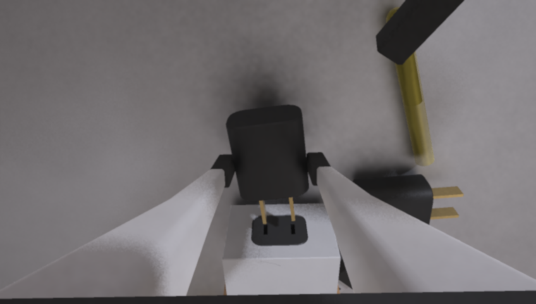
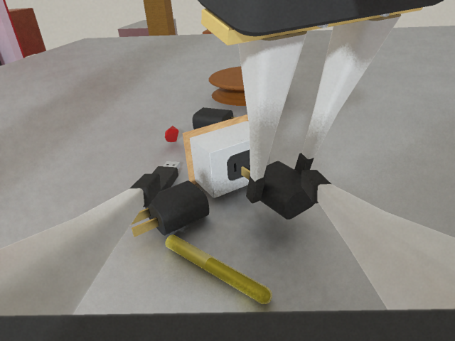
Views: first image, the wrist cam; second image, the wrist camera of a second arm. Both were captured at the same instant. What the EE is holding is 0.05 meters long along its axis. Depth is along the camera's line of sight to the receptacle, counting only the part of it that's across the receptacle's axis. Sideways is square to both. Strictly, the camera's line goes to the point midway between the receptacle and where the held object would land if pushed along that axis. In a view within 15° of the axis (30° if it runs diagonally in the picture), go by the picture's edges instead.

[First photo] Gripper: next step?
Tilt the grasped plug's tail end 6 degrees to the right and 3 degrees toward the viewer, pivoting on its leading end. Shift the grasped plug 1.7 mm away from the viewer. Then slide it straight in.
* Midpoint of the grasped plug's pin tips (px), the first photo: (279, 218)
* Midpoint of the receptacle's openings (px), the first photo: (279, 229)
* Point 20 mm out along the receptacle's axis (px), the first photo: (278, 194)
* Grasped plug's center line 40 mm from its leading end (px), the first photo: (267, 137)
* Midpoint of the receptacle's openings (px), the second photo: (242, 164)
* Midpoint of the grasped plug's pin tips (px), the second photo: (248, 167)
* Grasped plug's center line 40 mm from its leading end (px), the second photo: (291, 193)
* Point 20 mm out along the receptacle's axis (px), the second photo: (259, 176)
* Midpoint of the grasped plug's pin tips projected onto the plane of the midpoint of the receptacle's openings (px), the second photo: (242, 162)
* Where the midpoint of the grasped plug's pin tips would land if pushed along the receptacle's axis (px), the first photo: (279, 231)
